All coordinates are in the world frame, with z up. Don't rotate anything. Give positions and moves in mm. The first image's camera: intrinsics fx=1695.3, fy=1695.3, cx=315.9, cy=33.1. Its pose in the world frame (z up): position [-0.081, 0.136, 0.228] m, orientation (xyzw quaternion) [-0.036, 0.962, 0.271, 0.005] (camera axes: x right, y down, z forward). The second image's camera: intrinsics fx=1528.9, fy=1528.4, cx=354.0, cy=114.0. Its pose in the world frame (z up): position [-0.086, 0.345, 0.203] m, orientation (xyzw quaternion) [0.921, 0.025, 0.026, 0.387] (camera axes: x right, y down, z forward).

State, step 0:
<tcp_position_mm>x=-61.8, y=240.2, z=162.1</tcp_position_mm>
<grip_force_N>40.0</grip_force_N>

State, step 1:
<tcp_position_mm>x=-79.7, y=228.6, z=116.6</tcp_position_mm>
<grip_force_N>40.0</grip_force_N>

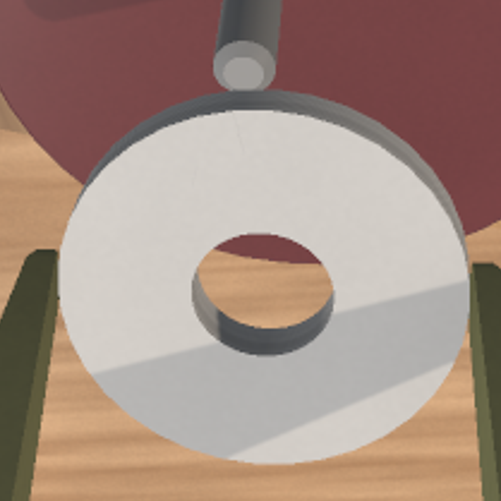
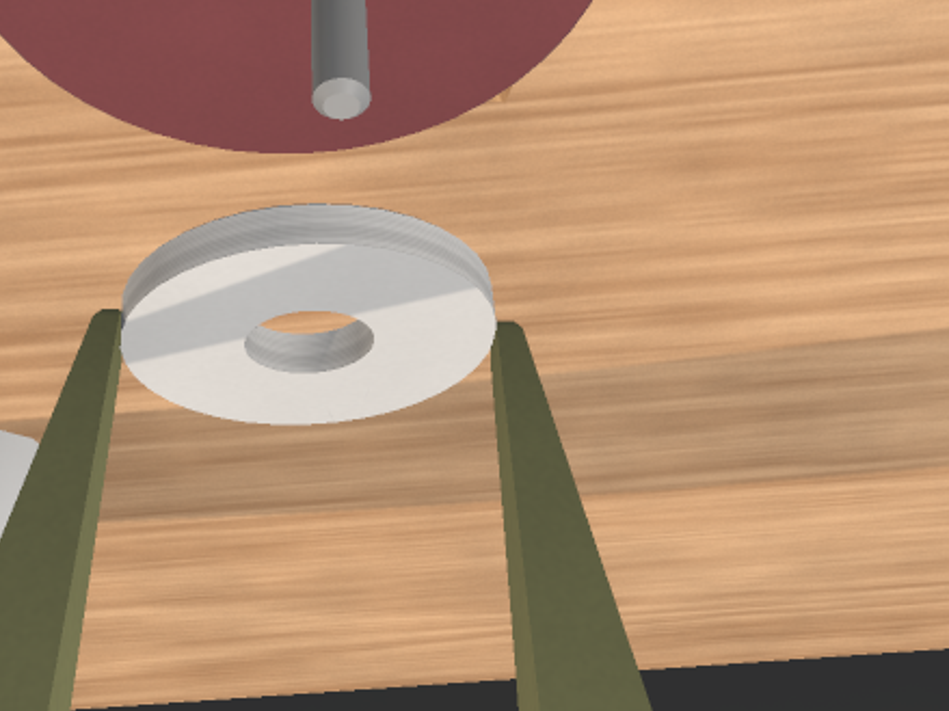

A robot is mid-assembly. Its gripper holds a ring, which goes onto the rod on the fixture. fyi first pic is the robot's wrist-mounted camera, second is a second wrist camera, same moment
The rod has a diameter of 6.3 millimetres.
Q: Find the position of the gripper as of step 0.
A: x=-61.8, y=240.2, z=162.1
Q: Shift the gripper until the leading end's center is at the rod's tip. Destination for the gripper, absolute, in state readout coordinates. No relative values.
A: x=-75.7, y=226.9, z=88.7
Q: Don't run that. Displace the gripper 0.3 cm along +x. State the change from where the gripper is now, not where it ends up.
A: x=3.0, y=0.0, z=0.0
